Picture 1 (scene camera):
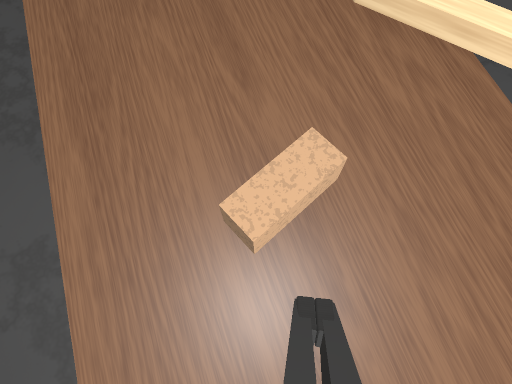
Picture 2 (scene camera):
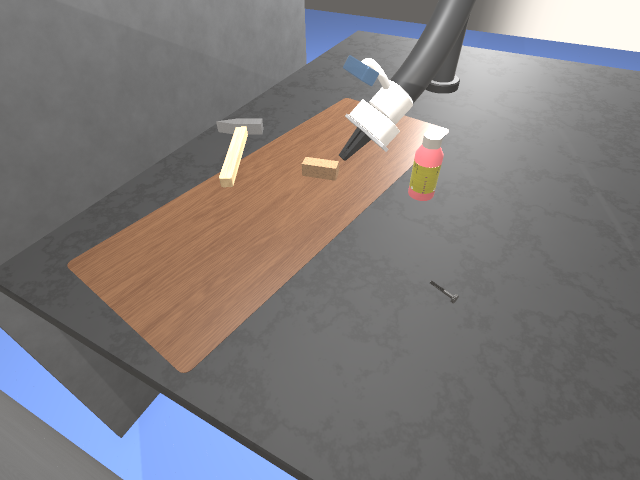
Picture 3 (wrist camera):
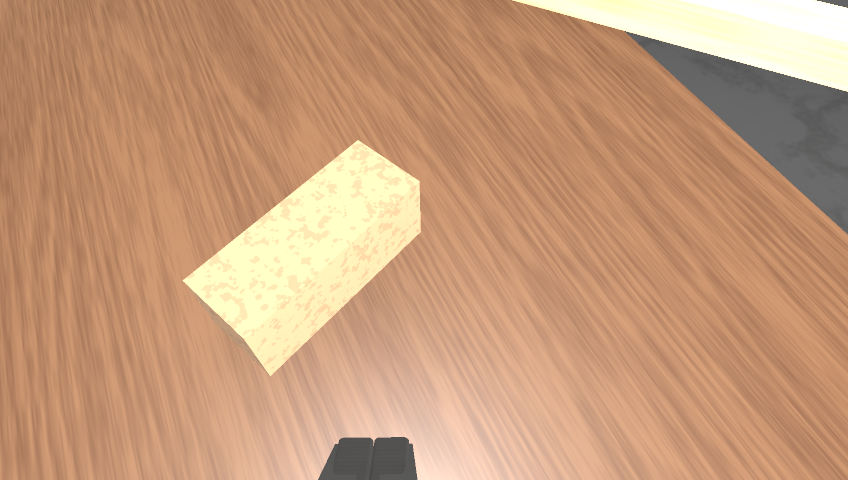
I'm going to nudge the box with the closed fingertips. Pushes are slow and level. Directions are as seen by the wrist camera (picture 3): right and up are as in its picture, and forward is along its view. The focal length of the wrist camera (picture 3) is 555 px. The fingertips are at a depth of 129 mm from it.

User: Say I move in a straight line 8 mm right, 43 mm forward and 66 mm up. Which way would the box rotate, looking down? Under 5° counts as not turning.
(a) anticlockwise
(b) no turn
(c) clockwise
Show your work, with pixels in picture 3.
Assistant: The push goes from (374, 453) to (411, 188).
In picture 3, it goes mostly up.
The center of mass is at (316, 253). Projected to the push's height, it's at (318, 260).
The push's line passes right of the center of mass.
Pushing up, right of the center of mass, turns it counterclockwise.
Answer: a
